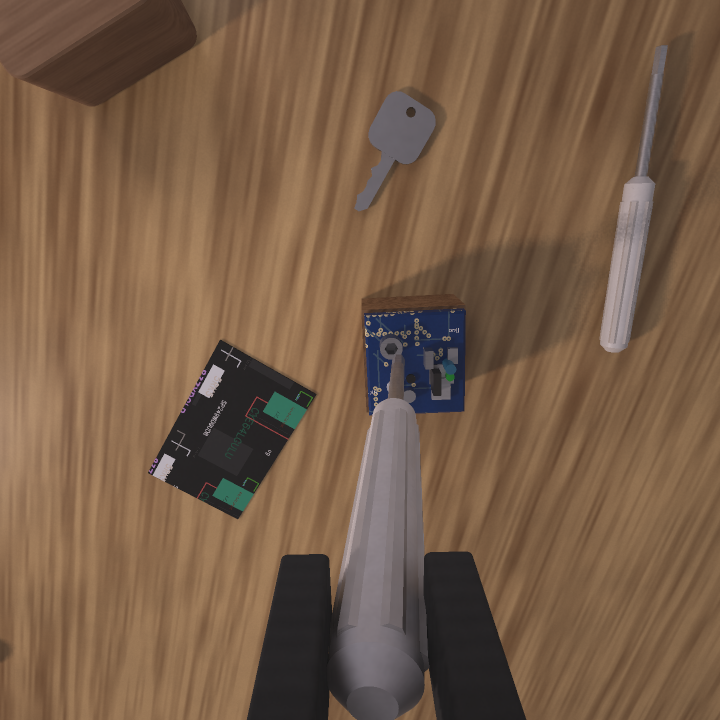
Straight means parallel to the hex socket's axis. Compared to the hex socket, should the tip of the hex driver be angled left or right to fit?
Left.
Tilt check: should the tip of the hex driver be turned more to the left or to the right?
left
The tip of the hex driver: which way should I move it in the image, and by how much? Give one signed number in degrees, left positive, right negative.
5°
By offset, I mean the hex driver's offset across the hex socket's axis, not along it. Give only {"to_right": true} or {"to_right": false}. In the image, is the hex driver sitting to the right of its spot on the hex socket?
{"to_right": true}
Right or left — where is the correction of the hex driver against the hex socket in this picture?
Left
